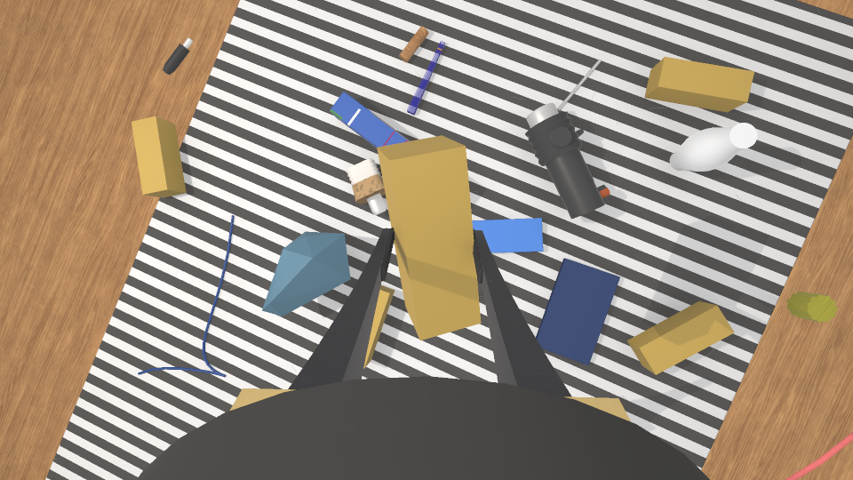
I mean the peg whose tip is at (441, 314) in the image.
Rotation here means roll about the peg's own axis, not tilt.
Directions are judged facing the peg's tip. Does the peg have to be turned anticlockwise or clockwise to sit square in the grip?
Anticlockwise
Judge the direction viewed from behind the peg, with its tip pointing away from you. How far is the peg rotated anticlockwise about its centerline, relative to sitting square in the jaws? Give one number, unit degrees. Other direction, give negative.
17
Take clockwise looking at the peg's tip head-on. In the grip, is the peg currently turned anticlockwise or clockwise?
Clockwise
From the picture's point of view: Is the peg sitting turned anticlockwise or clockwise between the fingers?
Anticlockwise
